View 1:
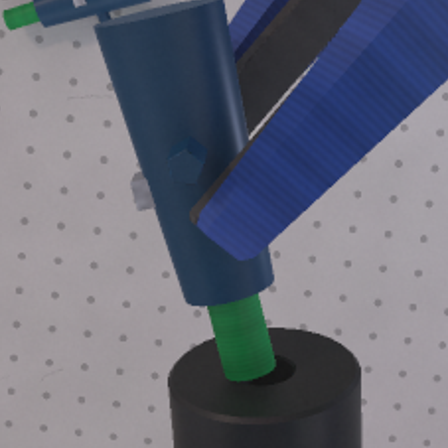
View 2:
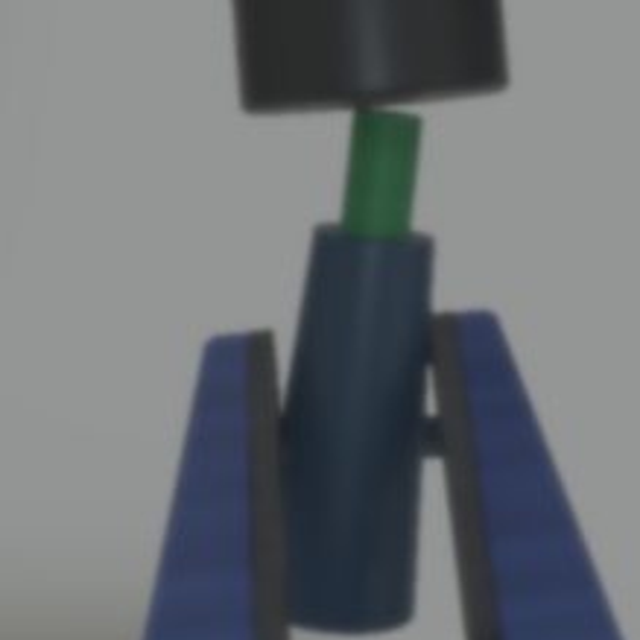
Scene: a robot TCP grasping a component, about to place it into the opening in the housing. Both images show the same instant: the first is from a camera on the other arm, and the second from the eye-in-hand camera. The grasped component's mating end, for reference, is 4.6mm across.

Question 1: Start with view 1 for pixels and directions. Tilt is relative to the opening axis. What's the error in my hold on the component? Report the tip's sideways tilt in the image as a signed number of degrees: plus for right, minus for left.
10.2°
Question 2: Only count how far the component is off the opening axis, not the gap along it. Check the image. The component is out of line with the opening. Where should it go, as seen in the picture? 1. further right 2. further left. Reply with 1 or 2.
1
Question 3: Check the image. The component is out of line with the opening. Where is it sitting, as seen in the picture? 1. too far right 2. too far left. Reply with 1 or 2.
2
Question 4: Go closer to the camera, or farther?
Farther.
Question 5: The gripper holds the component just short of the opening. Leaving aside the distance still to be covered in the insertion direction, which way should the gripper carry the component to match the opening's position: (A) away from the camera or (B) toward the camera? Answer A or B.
A
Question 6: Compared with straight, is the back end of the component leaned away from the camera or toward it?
Away from the camera
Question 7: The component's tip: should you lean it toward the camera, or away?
away
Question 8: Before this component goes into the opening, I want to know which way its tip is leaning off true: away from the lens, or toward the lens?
Toward the lens
